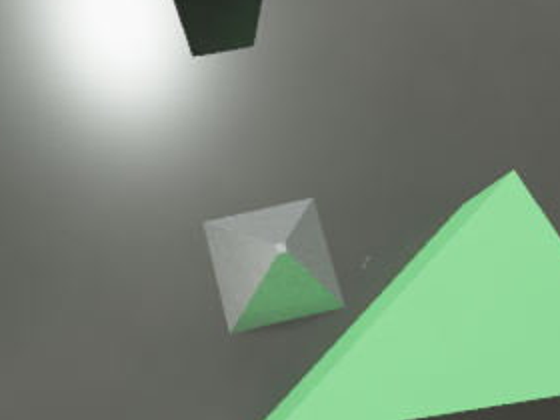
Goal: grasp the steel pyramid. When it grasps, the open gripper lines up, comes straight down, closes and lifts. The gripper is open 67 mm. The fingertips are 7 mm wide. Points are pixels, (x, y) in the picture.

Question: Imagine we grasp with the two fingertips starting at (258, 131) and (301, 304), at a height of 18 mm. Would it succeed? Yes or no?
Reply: No
